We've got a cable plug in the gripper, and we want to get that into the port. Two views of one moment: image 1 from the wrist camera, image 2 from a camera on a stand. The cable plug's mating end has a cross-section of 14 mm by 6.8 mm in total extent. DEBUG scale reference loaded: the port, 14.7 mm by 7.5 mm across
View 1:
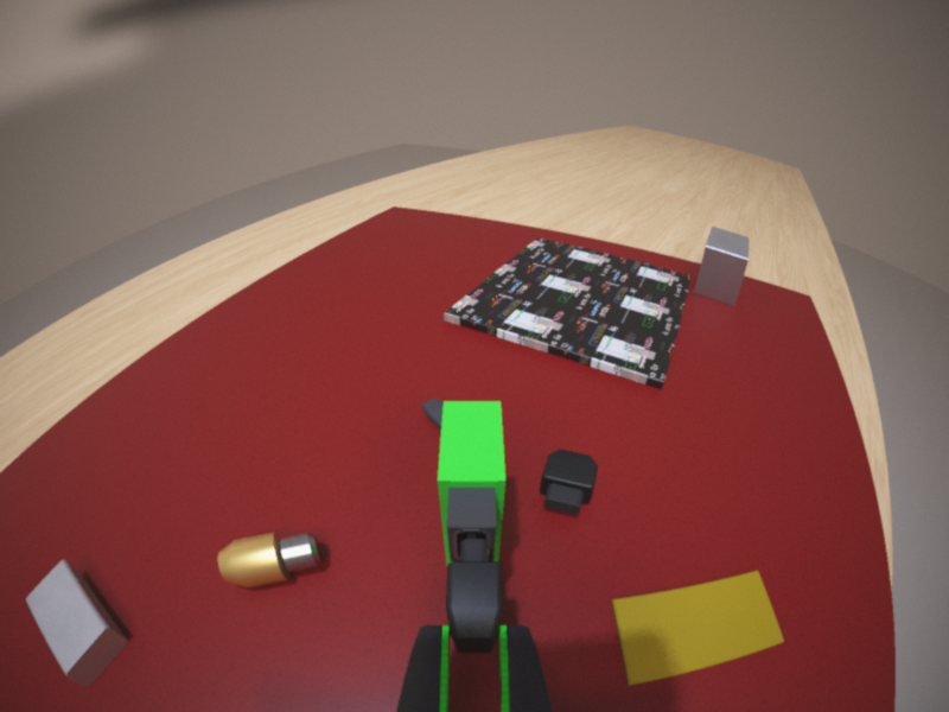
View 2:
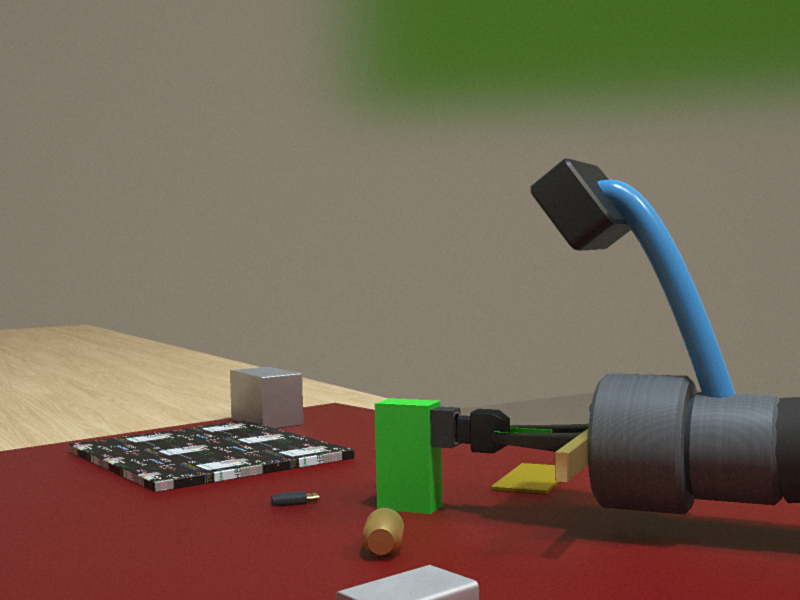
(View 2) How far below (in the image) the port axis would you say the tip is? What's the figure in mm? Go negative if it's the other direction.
0.7
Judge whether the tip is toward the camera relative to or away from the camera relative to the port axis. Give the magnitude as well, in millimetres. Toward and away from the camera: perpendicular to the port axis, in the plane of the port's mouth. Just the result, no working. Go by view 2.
Away, 0.9 mm
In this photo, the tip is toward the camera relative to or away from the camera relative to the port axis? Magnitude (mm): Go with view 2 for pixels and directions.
Away, 0.9 mm
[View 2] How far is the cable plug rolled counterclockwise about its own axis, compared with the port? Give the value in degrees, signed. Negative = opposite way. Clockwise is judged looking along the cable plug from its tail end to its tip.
0
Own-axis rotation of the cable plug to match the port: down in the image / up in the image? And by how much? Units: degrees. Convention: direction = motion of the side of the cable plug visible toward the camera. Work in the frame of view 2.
0 degrees
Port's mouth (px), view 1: (471, 545)
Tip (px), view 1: (474, 551)
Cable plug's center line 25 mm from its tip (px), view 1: (474, 642)
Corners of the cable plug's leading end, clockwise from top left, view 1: (460, 538), (488, 538), (487, 563), (461, 563)
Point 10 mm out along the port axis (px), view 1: (471, 580)
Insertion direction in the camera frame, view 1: [0.00, -0.59, 0.81]
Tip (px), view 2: (459, 429)
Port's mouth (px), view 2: (456, 427)
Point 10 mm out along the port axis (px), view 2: (475, 428)
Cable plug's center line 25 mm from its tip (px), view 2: (506, 432)
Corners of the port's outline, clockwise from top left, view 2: (453, 414), (459, 412), (459, 440), (454, 443)
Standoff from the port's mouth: 1.3 mm
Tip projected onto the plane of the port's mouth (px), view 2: (457, 429)
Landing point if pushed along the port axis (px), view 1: (474, 547)
